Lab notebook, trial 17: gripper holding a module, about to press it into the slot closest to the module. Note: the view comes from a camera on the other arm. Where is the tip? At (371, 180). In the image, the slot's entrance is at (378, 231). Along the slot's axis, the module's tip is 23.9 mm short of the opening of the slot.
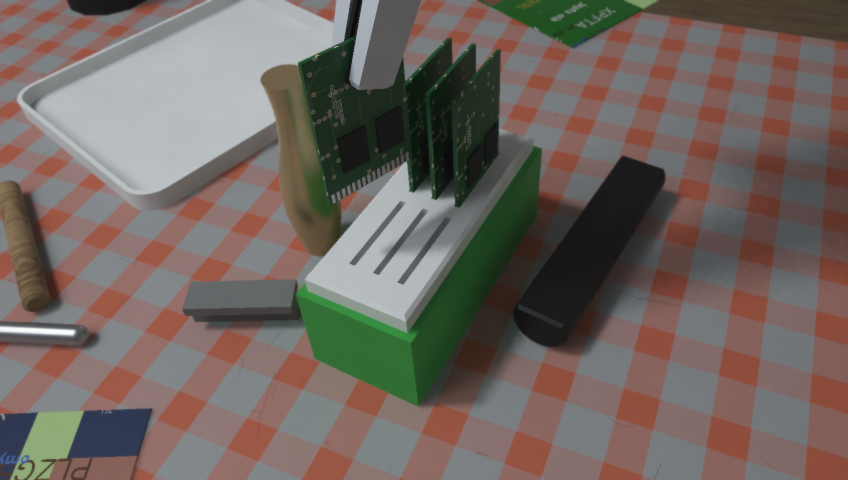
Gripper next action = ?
Turn the module 21 deg counterclockwise, as seen from its top. Then guide it straight in.

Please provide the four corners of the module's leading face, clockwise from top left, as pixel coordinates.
(327, 203), (409, 156), (412, 158), (330, 206)

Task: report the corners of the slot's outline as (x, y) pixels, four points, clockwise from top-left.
(400, 200), (405, 202), (354, 265), (349, 263)

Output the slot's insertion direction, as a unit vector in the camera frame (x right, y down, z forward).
[0.05, 0.69, 0.72]

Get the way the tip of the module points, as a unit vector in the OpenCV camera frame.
[0.05, 0.69, 0.72]

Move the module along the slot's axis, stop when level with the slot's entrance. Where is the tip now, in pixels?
(378, 231)

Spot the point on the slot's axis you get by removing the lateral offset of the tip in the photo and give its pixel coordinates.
(371, 180)
